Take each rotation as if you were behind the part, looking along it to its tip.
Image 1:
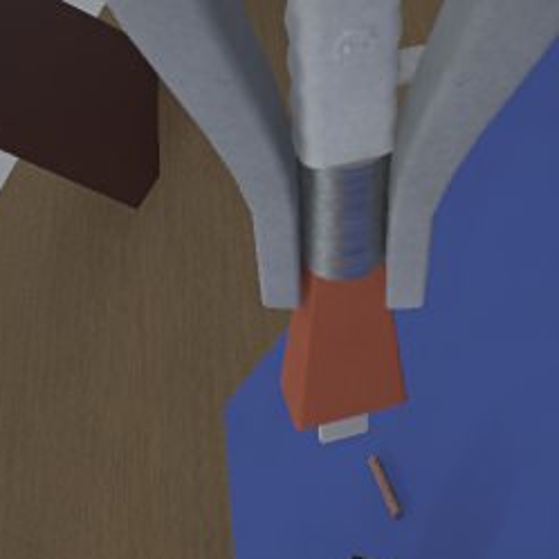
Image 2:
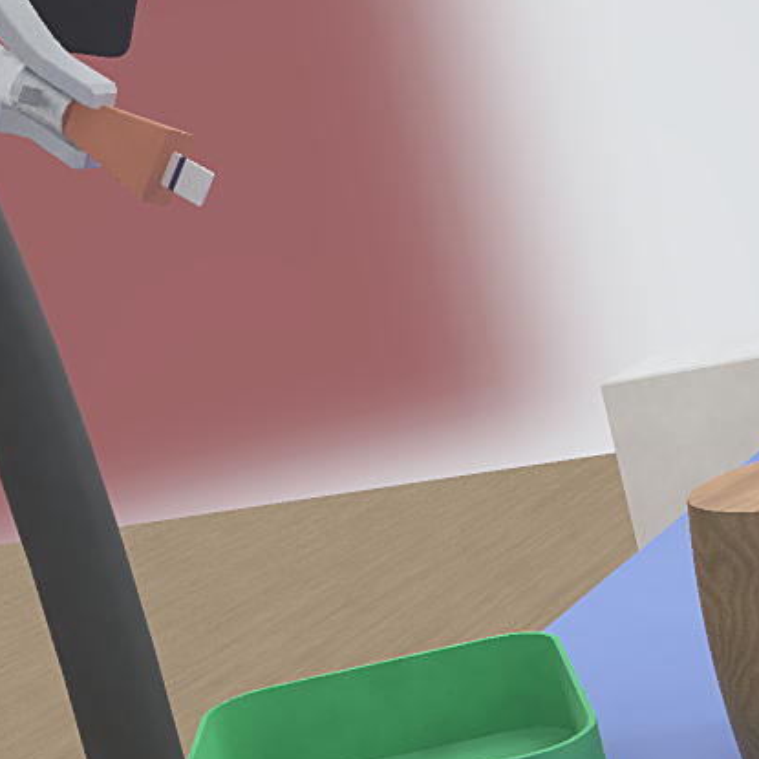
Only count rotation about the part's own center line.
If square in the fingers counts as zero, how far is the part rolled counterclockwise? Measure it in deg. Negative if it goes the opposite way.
17.3

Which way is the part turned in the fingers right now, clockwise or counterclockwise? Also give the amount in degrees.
17.3° counterclockwise

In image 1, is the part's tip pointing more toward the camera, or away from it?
Away
